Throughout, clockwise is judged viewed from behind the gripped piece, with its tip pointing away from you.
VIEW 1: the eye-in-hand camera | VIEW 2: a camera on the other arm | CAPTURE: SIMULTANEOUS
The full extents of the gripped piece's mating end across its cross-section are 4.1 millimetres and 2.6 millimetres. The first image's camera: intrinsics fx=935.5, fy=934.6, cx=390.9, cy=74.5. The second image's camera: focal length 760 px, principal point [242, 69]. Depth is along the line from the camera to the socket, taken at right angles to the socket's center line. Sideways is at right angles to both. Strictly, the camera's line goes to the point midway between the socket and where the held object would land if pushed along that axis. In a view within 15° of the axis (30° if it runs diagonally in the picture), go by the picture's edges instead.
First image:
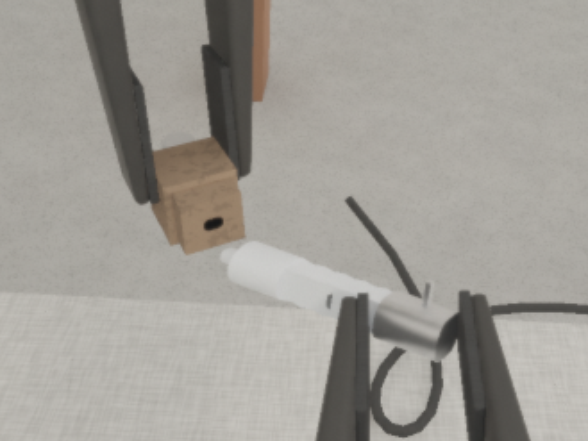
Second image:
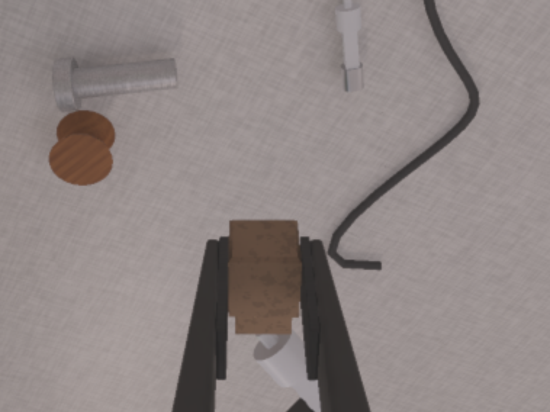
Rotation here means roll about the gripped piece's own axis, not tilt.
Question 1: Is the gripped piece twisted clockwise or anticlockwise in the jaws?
clockwise
